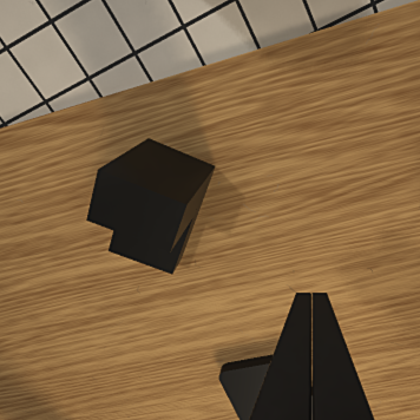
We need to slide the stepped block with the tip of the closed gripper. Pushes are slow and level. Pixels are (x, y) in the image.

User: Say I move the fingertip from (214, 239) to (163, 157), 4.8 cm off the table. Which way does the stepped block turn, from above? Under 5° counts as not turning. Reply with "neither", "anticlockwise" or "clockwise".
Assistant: anticlockwise

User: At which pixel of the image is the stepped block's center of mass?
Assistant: (157, 203)

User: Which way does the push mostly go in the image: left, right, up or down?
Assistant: up
